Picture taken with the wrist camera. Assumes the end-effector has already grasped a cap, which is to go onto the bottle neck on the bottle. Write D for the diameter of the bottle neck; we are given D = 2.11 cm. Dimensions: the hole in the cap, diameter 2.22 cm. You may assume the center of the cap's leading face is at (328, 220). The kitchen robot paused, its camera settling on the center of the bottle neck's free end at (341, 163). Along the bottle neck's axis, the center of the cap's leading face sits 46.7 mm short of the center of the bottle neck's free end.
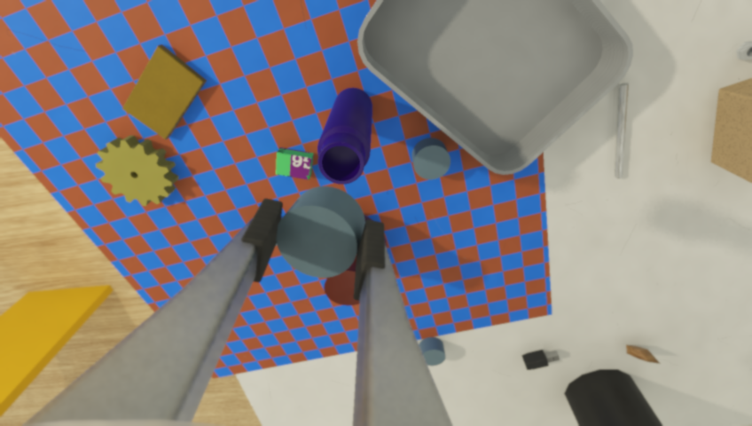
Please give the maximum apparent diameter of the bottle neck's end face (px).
45 px
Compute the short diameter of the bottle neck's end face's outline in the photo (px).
41 px
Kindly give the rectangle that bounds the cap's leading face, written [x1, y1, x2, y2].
[293, 186, 365, 251]
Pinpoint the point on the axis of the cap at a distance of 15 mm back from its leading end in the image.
(316, 242)
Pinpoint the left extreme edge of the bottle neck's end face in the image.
(319, 158)
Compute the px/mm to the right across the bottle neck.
2.2
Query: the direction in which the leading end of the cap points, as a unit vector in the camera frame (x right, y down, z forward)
[0.13, -0.44, 0.89]
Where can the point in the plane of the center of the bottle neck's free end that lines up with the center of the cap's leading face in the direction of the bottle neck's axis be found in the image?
(341, 164)
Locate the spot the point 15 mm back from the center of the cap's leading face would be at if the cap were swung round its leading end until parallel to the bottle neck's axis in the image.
(323, 247)
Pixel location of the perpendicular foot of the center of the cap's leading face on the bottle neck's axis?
(328, 219)
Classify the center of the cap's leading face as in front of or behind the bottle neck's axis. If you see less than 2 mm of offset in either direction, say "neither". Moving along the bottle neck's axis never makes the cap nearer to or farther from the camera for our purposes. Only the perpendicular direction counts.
neither
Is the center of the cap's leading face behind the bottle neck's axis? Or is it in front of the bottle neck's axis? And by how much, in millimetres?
Behind, 0.2 mm
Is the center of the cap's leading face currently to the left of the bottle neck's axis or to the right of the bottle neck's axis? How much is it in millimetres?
0.0 mm
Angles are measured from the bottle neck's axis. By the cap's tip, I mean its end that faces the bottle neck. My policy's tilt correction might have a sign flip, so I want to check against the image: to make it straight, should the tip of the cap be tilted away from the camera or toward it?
The tip should be tilted toward the camera.
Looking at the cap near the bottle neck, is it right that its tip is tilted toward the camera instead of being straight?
No
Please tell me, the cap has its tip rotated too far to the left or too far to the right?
Too far to the right.
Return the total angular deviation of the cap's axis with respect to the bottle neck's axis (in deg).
9.2°
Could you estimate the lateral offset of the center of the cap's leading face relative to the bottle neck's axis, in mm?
0.2 mm
